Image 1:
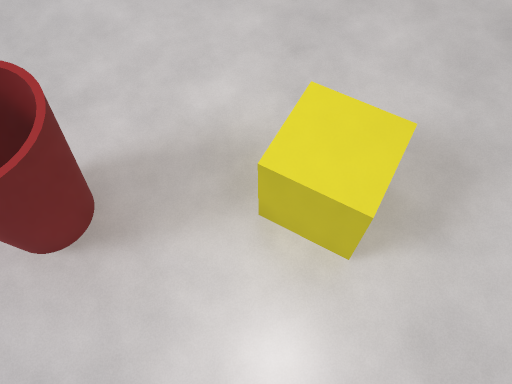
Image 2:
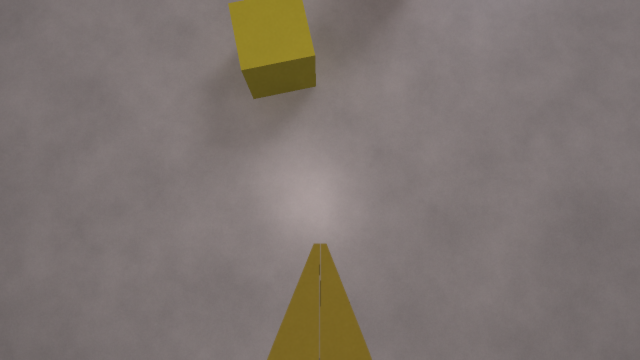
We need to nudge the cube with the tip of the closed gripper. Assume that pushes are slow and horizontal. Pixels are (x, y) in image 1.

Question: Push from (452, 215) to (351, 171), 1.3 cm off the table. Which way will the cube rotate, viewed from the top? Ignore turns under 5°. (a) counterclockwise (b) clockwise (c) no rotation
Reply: a
